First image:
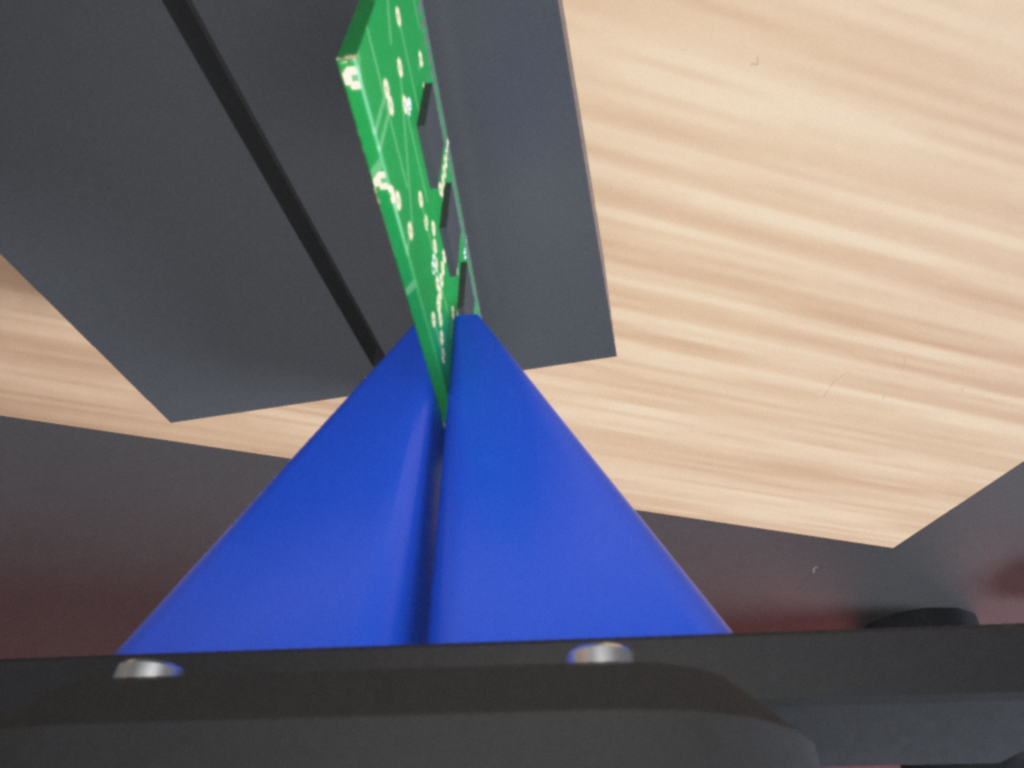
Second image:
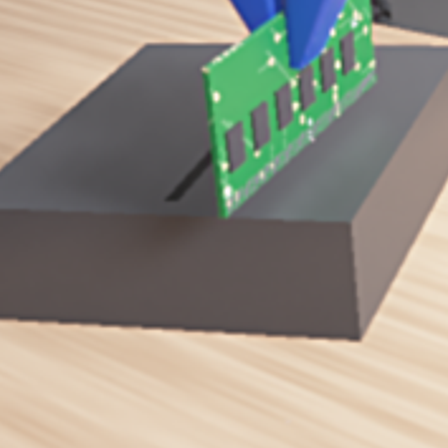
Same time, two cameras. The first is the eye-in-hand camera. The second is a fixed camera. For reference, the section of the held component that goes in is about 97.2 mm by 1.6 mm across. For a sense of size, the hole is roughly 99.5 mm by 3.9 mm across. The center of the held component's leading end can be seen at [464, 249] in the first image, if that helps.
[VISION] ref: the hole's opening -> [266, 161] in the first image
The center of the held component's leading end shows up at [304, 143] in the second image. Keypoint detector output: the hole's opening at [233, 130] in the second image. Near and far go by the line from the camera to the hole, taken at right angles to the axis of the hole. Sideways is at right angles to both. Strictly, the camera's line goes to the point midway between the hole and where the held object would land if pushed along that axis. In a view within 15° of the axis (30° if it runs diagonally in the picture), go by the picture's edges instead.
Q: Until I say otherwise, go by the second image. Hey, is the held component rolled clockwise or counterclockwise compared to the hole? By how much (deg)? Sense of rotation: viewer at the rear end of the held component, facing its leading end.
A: 7 deg clockwise
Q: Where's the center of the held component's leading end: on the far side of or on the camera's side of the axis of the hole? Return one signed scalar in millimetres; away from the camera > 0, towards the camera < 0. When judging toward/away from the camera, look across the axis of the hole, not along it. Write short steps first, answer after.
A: The second image: leading end at [304, 143], hole at [233, 130]
The first image: leading end at [464, 249], hole at [266, 161]
Let g be the gap along the axis, d the offset away from the second image's camera, and s the offset to the right in the second image
s ≈ 18.5 mm
In the second image it looks -5.5 mm out along the axis: 0.94 g + 0.35 d - 0.01 s = -5.5
In the first image it looks 33.2 mm across the axis (right is positive): -0.92 d + 0.4 s = 33.2
Solving: g = 4.8 mm, d = -28.0 mm
Answer: -28.0
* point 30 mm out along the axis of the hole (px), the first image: [210, 287]
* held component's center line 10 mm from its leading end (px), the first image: [461, 289]
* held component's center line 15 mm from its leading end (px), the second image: [299, 89]
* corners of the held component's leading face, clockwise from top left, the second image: [224, 213], [367, 84], [372, 85], [230, 214]
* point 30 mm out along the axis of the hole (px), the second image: [222, 26]
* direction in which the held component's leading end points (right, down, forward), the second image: [0.08, 0.91, 0.40]
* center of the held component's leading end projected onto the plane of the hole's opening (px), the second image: [306, 160]
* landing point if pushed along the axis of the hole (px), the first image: [465, 232]
